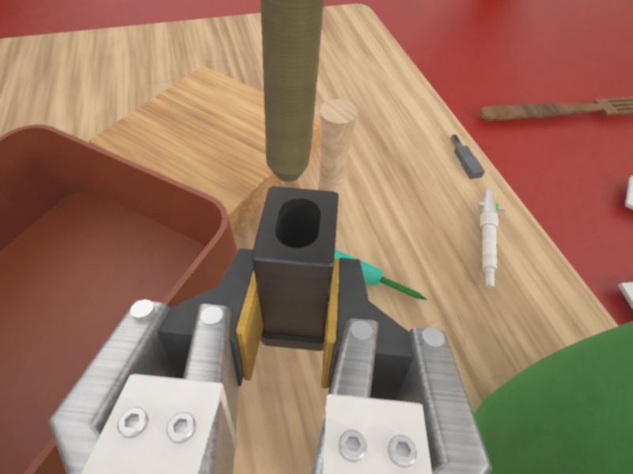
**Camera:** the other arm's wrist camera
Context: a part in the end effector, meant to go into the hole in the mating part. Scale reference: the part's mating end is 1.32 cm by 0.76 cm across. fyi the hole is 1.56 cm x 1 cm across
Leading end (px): (289, 168)
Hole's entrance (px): (298, 221)
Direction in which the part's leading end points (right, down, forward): [-0.08, 0.64, 0.77]
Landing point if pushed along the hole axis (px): (290, 228)
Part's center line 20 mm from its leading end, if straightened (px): (286, 62)

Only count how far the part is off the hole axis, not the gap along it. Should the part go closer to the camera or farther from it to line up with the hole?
Farther

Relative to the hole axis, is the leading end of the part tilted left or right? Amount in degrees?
Left, 2°
